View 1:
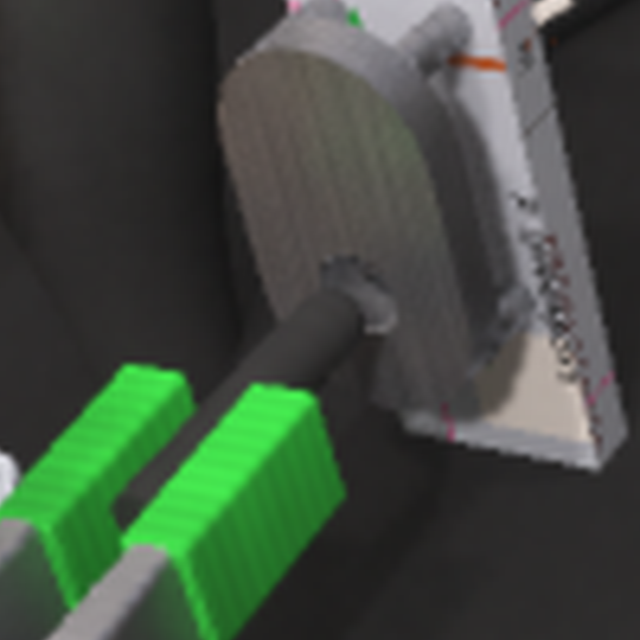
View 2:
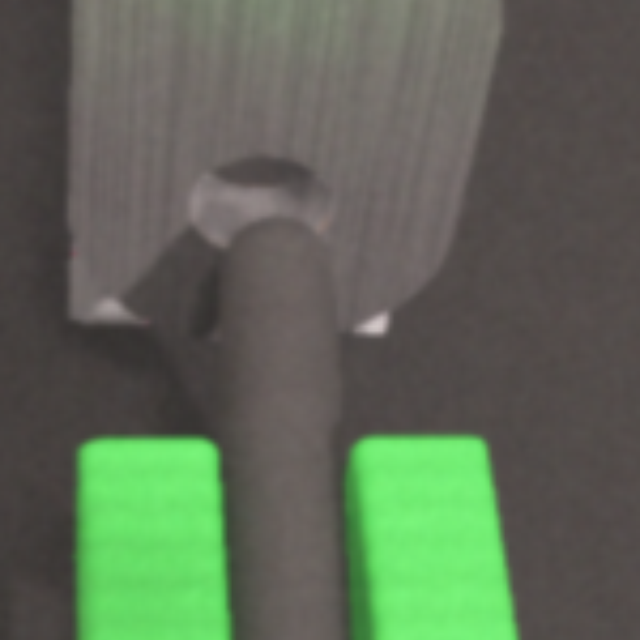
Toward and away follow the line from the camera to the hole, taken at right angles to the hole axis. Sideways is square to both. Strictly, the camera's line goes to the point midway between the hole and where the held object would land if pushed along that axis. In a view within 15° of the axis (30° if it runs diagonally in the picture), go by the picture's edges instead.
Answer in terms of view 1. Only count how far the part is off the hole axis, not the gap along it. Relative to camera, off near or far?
Near
